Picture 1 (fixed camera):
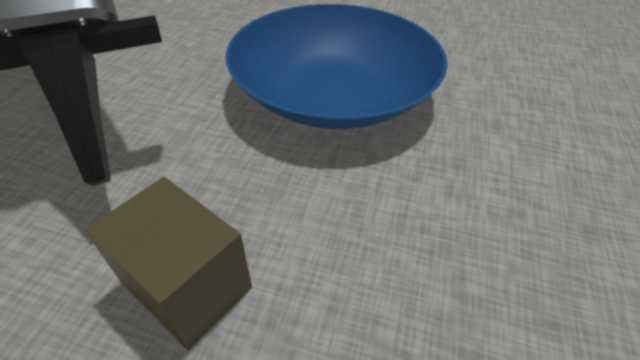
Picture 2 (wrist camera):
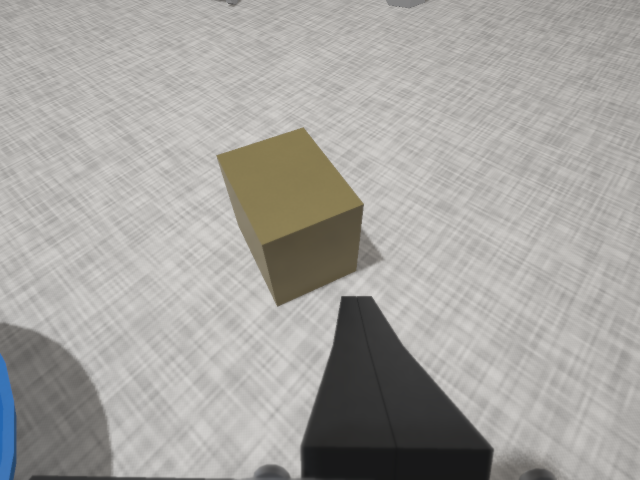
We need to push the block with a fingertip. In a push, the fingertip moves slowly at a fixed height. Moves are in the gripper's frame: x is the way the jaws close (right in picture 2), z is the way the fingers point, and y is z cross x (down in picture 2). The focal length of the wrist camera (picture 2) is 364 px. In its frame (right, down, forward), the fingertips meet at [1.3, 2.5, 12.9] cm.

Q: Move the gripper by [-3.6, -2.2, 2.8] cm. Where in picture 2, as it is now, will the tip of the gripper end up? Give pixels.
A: [265, 231]

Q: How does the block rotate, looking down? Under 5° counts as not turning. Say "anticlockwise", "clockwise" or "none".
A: clockwise

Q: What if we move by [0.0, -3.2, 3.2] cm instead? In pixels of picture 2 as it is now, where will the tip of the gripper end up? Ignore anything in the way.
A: [351, 206]

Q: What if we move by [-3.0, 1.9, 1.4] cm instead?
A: [279, 338]

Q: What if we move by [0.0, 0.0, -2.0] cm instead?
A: [360, 340]

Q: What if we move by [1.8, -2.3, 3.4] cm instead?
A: [394, 225]

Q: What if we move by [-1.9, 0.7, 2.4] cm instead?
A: [306, 300]

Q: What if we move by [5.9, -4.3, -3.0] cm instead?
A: [616, 207]

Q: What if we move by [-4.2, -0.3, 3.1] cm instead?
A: [253, 271]

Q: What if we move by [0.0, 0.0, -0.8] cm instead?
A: [357, 321]
